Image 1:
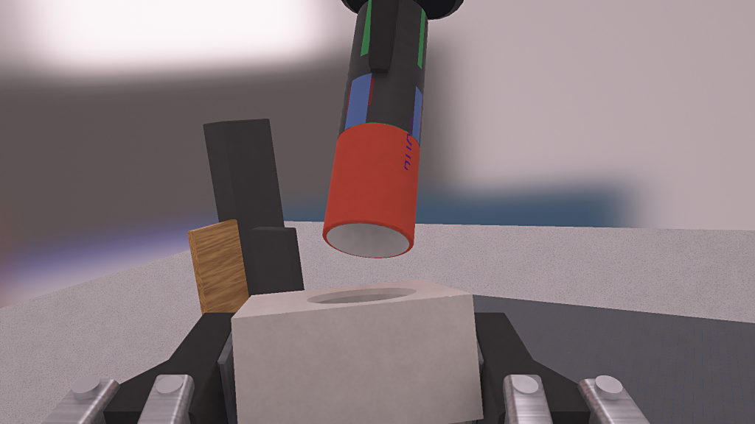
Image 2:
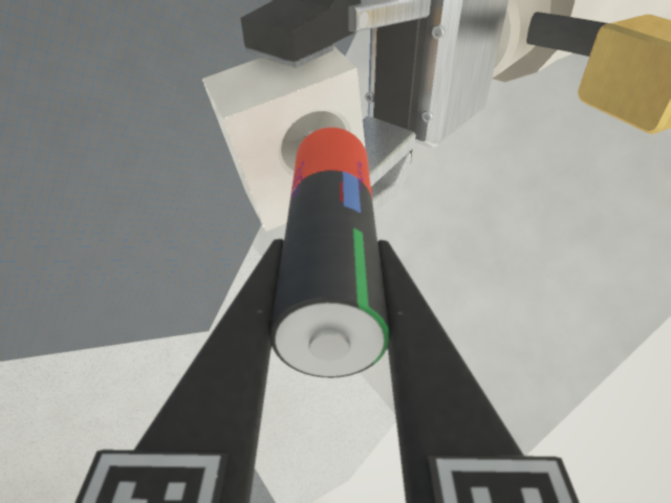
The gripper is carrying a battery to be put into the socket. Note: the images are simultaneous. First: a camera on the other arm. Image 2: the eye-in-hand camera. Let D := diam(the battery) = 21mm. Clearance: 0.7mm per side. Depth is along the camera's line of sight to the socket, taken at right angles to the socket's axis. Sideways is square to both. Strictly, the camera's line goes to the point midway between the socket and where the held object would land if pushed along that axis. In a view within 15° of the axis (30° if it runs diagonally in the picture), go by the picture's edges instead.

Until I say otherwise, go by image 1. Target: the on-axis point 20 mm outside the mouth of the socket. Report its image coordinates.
(355, 207)
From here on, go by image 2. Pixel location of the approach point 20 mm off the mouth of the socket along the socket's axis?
(342, 182)
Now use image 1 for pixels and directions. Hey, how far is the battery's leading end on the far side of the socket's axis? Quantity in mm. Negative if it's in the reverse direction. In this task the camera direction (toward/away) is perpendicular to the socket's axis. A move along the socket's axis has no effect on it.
0
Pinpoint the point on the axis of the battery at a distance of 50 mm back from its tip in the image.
(386, 75)
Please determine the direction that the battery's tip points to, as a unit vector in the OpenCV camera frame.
[-0.09, 0.89, -0.45]
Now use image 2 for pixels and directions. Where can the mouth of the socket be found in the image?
(316, 146)
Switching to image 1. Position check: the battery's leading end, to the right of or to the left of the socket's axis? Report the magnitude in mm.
Right, 2 mm
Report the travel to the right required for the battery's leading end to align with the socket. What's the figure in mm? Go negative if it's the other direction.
-2
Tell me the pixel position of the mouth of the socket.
(361, 295)
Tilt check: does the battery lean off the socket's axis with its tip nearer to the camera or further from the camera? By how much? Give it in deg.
Nearer, 24°
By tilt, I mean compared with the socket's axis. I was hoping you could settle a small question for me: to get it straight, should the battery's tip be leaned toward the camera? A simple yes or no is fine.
No
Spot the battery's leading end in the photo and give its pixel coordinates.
(367, 241)
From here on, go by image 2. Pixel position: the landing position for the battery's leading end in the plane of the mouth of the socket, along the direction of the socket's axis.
(316, 139)
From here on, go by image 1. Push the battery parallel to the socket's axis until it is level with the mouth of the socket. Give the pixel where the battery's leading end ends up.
(371, 294)
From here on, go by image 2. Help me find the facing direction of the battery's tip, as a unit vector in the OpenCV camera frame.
[0.01, -0.62, 0.79]
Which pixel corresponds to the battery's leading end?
(331, 160)
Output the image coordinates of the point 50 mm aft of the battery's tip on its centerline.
(330, 269)
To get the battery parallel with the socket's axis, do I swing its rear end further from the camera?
Yes
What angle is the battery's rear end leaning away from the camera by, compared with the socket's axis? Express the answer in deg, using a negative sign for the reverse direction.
-21
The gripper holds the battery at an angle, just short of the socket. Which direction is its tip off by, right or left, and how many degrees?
Right, 16 degrees
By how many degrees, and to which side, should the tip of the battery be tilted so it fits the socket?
16° to the left
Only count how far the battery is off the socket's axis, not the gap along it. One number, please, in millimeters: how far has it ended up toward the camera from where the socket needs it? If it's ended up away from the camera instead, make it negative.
+2 mm
